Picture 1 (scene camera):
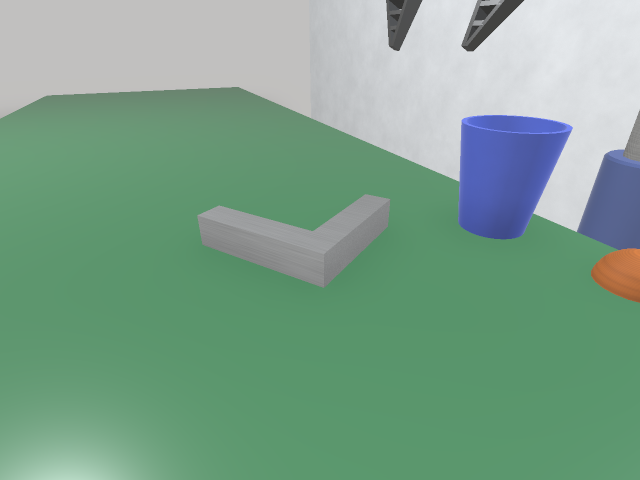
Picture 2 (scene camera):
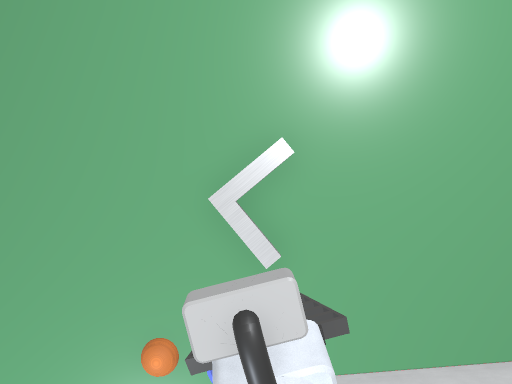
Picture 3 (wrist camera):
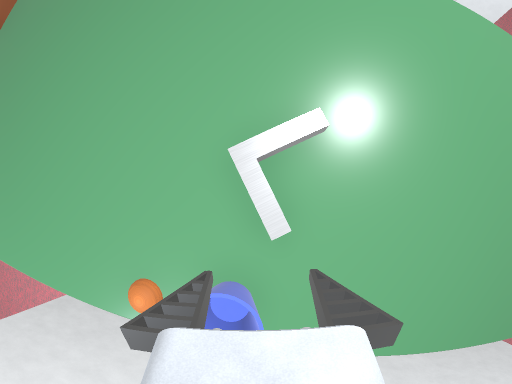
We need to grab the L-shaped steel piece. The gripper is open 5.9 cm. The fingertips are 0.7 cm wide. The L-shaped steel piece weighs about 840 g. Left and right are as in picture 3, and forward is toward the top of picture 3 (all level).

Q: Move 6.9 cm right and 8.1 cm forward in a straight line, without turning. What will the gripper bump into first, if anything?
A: Nothing
